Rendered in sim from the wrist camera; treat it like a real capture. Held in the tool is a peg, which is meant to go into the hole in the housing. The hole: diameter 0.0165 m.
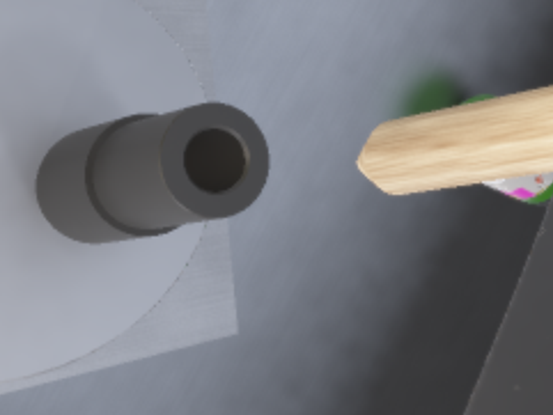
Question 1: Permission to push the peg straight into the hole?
Not yet. Move the peg 7.1 mm up in the image and 18.1 mm away from the camera. Then slide it straight in.
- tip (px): (366, 162)
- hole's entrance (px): (217, 159)
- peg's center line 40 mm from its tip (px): (518, 135)
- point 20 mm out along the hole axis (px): (263, 150)
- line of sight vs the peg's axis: 39°
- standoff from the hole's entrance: 79.3 mm
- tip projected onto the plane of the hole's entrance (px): (153, 201)
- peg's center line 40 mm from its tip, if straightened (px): (518, 135)
